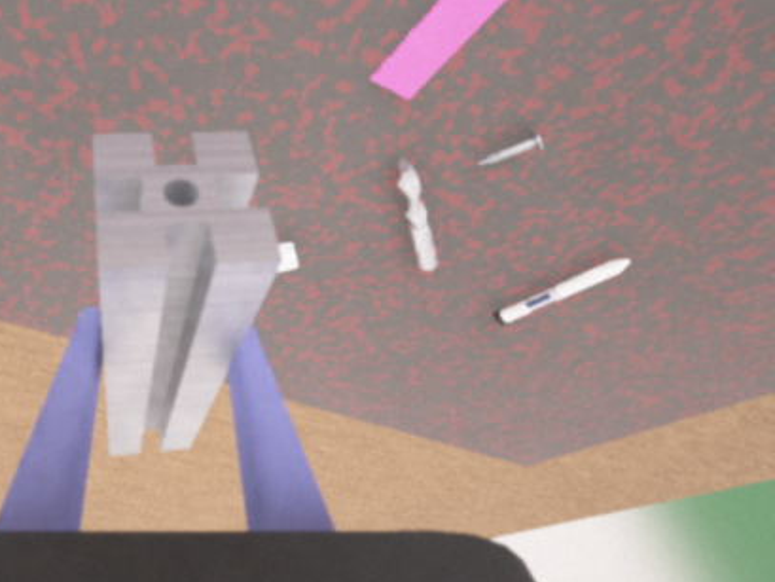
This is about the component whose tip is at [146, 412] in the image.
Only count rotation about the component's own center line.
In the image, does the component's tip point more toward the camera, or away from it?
Away
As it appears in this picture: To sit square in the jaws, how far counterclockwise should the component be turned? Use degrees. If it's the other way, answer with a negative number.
-6.4
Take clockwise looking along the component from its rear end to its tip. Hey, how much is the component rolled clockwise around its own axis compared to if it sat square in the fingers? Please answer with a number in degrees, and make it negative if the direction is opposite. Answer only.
-6.4
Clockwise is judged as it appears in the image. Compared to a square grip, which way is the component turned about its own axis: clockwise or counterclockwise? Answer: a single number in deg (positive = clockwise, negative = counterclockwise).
-6.4
